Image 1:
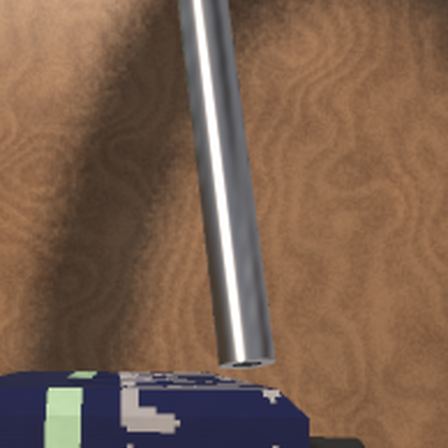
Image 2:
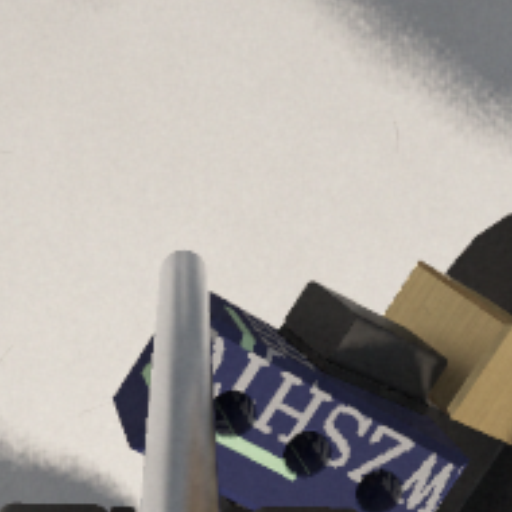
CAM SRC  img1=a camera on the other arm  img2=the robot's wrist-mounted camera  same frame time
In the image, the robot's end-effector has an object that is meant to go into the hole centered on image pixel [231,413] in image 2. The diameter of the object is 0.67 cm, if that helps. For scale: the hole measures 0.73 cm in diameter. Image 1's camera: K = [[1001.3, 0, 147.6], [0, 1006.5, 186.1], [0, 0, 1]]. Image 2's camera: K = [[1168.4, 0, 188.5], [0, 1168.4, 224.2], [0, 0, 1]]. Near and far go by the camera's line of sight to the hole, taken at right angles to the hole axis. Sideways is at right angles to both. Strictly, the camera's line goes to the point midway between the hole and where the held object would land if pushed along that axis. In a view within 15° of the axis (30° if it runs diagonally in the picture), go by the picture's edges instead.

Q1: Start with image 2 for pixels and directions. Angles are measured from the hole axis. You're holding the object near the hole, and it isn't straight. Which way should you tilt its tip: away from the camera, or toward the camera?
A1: toward

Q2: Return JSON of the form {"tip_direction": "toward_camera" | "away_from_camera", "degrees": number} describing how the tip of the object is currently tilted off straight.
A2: {"tip_direction": "away_from_camera", "degrees": 6}

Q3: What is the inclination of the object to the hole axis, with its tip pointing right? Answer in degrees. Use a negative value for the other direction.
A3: 10

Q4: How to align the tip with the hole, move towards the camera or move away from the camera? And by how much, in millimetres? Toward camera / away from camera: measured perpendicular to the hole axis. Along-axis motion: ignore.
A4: away, 23.1 mm

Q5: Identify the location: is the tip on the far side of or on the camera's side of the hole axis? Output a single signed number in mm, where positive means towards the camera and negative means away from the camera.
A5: 23.1
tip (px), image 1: (247, 364)
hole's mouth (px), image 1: (121, 373)
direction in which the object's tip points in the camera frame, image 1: [0.09, 0.94, -0.33]
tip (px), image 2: (183, 272)
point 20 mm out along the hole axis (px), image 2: (267, 476)
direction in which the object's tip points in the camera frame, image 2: [0.00, -0.25, 0.97]
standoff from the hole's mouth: 0.8 mm
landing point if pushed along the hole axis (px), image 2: (182, 271)
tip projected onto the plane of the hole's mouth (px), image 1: (247, 371)

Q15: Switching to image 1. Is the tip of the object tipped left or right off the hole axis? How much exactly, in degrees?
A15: right, 6°

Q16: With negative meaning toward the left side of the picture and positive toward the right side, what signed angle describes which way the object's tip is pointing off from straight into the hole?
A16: +6°
